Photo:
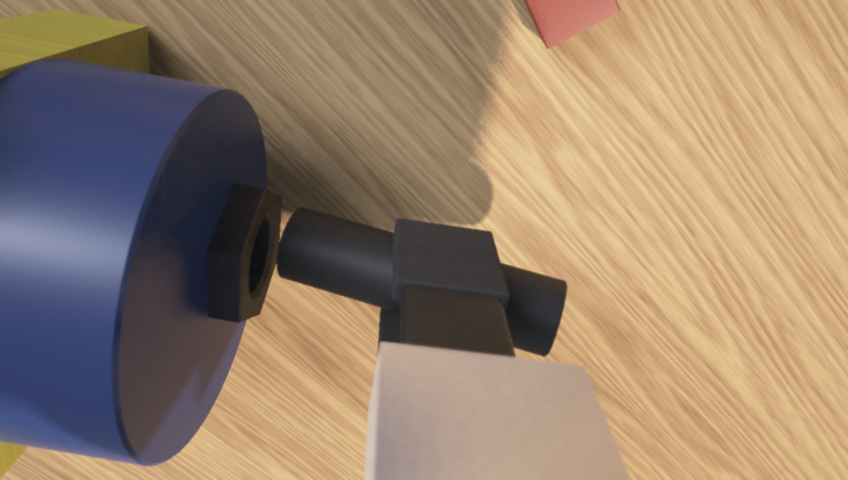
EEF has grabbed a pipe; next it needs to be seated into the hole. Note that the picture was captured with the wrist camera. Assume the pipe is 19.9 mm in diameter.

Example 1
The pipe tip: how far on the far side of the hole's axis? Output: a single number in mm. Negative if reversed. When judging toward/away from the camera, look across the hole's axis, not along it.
-1

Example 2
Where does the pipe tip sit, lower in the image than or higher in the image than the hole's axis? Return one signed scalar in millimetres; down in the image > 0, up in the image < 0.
-5

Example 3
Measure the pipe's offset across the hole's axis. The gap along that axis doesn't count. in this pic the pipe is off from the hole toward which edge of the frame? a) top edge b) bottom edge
a

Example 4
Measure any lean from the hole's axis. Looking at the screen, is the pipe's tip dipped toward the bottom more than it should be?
No

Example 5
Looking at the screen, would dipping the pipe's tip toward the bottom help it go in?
Yes

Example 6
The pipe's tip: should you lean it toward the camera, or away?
toward

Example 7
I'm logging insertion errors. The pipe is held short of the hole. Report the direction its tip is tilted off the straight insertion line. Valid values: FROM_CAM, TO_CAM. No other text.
FROM_CAM

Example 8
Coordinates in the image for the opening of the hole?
[262, 255]

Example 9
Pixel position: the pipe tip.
[293, 242]

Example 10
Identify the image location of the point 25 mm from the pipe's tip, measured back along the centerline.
[381, 268]

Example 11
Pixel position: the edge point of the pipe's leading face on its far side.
[305, 245]

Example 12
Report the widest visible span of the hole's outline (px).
78 px

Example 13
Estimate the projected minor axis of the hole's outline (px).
19 px

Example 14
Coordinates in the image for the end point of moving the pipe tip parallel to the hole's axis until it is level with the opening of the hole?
[265, 237]
